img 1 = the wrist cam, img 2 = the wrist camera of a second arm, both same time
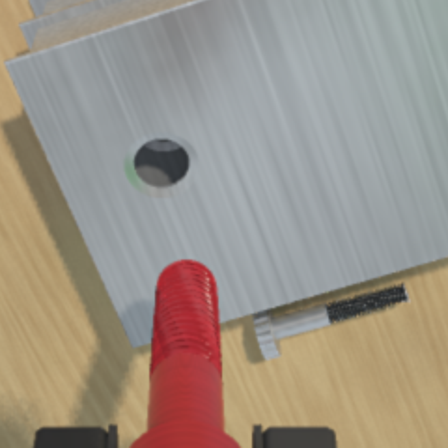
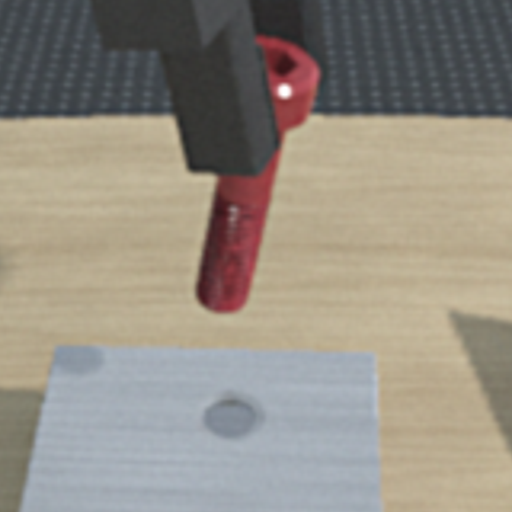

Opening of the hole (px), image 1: (161, 165)
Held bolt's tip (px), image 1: (186, 287)
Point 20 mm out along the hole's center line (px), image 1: (158, 230)
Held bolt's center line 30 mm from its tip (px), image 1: (185, 409)
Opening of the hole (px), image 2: (229, 415)
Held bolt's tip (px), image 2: (220, 296)
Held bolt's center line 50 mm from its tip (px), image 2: (269, 67)
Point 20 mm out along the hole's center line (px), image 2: (227, 342)
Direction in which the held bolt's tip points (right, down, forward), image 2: [-0.12, 0.64, 0.75]
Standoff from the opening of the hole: 35.4 mm
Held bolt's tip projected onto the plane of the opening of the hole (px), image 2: (224, 432)
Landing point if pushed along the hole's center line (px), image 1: (186, 161)

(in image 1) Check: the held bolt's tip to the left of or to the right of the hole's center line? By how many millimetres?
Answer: Right, 4.7 mm

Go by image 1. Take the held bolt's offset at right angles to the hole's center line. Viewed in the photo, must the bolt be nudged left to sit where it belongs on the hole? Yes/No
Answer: Yes

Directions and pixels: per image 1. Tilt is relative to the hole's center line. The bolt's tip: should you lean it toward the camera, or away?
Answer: toward

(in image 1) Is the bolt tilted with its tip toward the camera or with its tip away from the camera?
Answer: It's tilted 11° with its tip away from the camera.

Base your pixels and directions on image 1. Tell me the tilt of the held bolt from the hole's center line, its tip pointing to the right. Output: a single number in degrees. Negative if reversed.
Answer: 0

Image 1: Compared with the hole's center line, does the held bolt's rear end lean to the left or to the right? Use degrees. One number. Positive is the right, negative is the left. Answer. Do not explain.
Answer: 0

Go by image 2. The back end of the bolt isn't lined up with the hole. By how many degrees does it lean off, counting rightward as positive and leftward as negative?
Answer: +10°

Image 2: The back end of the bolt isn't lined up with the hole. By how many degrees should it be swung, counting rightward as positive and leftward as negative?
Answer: -10°
